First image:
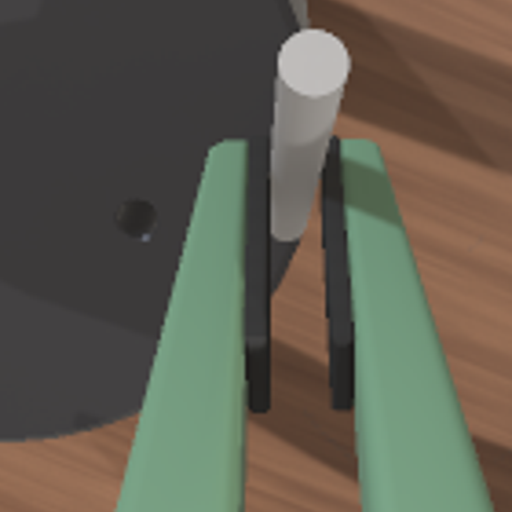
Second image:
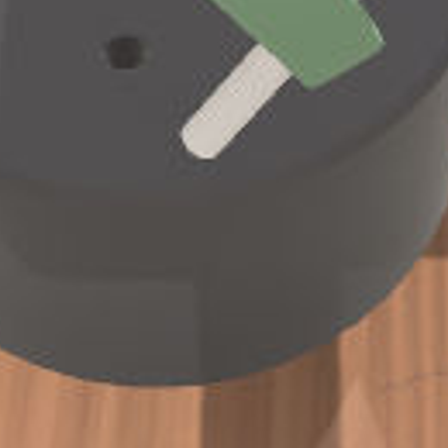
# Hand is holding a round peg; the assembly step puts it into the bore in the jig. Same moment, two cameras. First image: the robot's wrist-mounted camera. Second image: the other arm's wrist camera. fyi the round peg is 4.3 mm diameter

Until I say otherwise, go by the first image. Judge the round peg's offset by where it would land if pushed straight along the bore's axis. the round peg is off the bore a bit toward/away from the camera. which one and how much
toward, 5.7 mm
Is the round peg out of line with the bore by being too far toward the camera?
Yes
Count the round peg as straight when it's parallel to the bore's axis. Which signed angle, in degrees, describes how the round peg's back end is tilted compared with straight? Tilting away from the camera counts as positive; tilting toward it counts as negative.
-34°
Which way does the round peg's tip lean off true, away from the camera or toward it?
Away
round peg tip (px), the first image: (286, 220)
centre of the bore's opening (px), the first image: (137, 219)
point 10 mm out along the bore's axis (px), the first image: (123, 258)
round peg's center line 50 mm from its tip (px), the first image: (313, 67)
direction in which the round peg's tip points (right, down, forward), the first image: [-0.01, 0.39, 0.92]
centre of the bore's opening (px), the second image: (125, 52)
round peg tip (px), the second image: (200, 141)
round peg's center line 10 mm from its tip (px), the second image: (253, 81)
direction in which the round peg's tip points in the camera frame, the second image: [-0.54, 0.65, 0.53]
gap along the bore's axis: 6.4 mm
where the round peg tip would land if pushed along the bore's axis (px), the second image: (201, 173)
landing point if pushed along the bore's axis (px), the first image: (286, 198)
